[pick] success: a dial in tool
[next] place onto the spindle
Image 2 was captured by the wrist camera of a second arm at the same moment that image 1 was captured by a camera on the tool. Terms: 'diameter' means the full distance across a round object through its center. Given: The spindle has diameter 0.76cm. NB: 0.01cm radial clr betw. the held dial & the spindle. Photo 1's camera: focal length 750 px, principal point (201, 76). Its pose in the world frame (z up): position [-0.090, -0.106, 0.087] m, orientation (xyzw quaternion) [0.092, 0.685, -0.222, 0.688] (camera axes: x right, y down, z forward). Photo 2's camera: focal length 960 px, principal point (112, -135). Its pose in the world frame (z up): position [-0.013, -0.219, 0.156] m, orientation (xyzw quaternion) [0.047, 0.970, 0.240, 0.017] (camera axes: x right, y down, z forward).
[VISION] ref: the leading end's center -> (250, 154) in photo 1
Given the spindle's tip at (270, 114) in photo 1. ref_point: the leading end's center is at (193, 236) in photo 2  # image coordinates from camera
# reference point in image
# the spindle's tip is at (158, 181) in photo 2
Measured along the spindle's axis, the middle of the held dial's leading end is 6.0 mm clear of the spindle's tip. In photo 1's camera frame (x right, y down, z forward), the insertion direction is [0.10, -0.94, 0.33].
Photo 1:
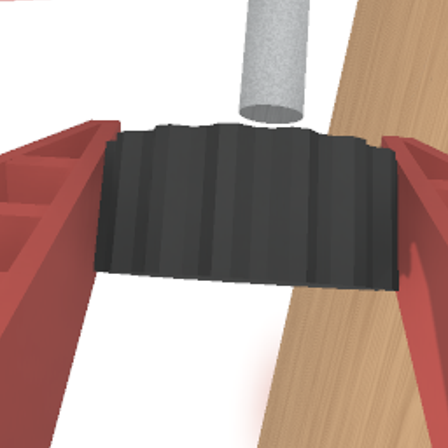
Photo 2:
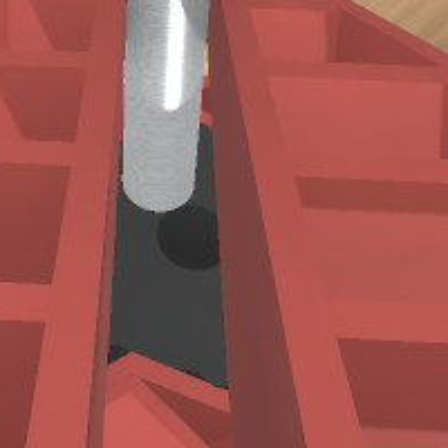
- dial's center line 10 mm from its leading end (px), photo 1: (245, 247)
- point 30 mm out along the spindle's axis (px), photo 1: (251, 390)
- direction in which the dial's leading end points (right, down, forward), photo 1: [0.06, -0.96, 0.28]
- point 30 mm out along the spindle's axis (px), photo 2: (149, 344)
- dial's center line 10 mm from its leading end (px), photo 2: (182, 289)
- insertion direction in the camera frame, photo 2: [0.01, -0.84, -0.54]
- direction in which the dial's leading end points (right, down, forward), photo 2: [0.07, -0.82, -0.57]
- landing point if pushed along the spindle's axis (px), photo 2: (196, 200)
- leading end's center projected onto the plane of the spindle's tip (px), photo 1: (254, 103)
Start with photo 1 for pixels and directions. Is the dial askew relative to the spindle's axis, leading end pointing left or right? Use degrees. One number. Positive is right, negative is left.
-2
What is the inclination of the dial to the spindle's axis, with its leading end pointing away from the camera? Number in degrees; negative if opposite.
-4
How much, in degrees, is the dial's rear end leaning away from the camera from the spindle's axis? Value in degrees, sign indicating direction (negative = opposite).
4
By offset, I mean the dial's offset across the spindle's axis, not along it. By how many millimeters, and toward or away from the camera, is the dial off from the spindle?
4 mm toward the camera.
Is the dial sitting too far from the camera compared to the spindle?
No
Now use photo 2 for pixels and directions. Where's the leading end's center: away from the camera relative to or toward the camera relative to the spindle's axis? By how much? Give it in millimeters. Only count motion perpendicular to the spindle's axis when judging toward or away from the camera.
toward, 2 mm
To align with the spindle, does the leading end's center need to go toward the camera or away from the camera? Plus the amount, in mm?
away, 2 mm
